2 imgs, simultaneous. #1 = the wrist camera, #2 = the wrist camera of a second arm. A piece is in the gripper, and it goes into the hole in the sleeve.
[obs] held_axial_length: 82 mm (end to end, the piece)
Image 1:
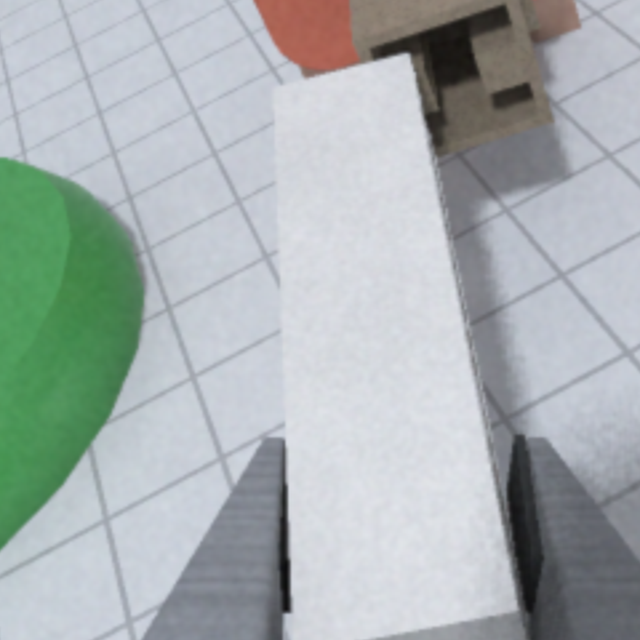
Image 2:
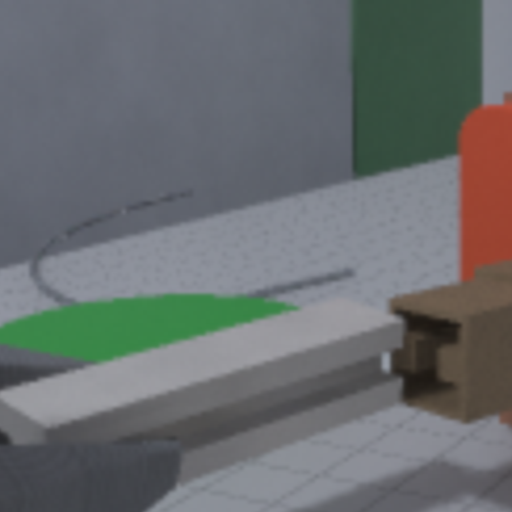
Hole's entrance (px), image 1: [456, 83]
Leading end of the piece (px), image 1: [357, 124]
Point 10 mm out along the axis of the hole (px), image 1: [464, 124]
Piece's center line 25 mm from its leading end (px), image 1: [372, 244]
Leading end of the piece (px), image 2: [371, 349]
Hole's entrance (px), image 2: [426, 359]
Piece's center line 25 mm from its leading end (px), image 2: [281, 378]
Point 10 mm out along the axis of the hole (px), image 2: [391, 369]
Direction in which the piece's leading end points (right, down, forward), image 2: [0.73, -0.22, 0.65]
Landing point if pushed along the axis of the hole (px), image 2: [378, 348]
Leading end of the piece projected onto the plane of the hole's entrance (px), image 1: [356, 116]
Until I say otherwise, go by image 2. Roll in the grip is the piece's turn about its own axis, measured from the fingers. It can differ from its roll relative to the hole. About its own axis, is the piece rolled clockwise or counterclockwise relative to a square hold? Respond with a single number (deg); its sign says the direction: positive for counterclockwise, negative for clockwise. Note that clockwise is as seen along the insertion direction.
14
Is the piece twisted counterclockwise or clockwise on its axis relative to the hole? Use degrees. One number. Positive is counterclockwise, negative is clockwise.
-6
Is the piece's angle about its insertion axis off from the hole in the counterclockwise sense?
No.
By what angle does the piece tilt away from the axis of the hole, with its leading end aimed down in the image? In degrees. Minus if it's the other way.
-2
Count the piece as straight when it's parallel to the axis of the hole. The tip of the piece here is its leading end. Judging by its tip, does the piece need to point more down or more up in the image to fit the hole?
down
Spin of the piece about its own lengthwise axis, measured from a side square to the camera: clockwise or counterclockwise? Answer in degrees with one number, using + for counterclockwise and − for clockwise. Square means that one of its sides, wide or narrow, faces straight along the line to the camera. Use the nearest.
-28
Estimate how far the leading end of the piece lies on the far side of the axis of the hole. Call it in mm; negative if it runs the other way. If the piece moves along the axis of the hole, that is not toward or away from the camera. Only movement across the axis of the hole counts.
14
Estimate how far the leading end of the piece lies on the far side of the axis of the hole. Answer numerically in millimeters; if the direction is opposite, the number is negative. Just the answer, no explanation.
14
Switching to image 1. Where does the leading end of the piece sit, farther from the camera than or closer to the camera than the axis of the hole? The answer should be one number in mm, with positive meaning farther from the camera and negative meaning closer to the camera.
3
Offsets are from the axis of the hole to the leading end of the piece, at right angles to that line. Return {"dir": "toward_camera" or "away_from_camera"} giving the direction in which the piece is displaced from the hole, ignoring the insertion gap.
{"dir": "away_from_camera"}
